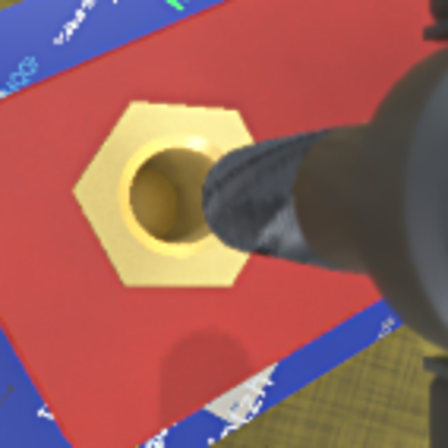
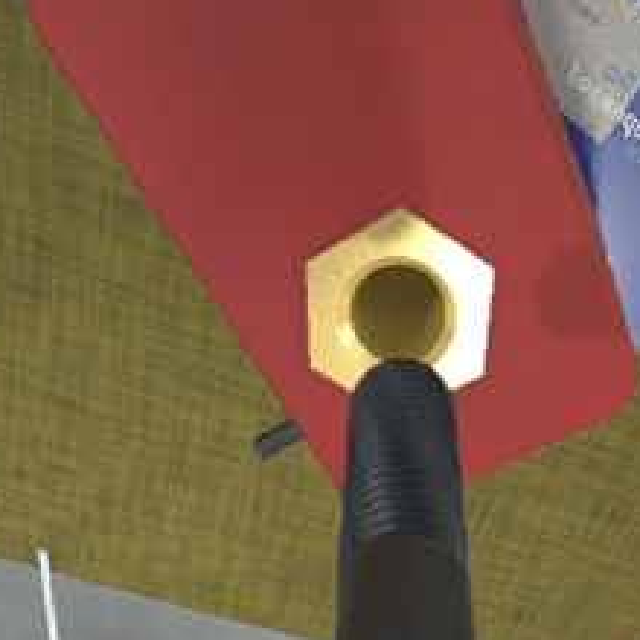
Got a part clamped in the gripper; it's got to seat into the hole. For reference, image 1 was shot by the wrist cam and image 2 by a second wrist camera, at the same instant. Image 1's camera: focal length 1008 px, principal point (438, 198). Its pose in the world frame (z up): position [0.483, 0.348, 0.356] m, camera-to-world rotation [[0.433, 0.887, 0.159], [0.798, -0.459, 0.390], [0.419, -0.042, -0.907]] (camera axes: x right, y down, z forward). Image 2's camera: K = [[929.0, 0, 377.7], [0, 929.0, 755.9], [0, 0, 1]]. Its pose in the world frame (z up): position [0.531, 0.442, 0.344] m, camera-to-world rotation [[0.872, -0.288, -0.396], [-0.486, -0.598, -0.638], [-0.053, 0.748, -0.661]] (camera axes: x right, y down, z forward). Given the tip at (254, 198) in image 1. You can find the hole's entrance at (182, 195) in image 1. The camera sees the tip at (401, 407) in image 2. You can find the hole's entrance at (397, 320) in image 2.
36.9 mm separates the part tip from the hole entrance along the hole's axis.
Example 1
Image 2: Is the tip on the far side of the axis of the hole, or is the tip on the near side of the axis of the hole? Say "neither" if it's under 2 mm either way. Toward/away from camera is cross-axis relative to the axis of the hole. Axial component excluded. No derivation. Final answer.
Near side

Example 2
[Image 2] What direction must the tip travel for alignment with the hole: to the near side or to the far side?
Far side

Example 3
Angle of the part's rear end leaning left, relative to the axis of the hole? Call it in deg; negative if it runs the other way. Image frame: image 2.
-2

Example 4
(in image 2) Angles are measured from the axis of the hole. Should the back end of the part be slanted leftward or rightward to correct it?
It should be slanted leftward.

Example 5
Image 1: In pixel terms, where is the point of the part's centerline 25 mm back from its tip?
(309, 198)

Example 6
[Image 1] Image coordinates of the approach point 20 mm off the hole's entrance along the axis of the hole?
(206, 189)

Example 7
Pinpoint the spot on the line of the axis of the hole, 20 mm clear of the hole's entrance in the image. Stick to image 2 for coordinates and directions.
(392, 374)

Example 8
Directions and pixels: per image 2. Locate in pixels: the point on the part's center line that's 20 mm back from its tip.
(402, 481)

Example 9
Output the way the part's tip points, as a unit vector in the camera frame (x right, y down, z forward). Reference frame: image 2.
[0.01, -0.74, 0.67]

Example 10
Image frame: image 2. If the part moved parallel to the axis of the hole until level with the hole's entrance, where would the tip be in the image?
(409, 300)

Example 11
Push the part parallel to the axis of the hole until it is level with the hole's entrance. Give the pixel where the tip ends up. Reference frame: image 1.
(201, 207)

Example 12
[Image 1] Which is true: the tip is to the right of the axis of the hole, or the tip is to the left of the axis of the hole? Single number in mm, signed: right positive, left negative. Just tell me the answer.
+3

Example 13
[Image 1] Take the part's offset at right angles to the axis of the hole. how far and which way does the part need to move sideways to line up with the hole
3 mm left
